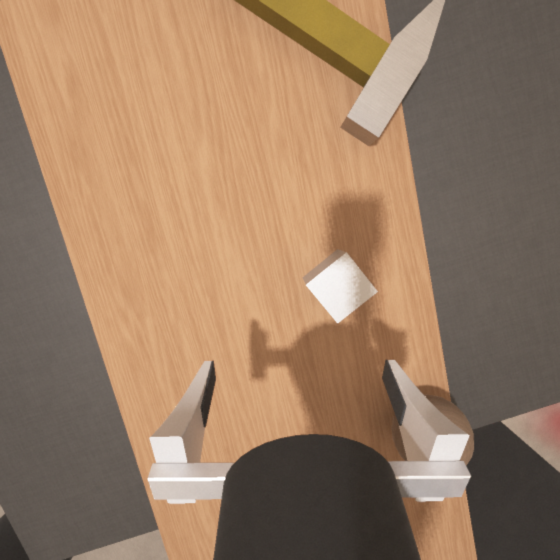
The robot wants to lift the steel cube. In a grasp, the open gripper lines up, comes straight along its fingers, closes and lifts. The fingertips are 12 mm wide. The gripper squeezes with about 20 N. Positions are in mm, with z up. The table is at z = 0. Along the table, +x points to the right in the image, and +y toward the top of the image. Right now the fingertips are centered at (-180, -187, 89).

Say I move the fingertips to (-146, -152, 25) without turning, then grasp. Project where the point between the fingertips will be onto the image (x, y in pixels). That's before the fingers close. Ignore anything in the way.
(346, 277)

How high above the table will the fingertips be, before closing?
25 mm

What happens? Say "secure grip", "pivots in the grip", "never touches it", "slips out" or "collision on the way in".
secure grip

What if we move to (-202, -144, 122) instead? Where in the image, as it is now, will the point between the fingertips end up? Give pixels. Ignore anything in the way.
(246, 295)

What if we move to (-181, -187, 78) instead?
(296, 360)
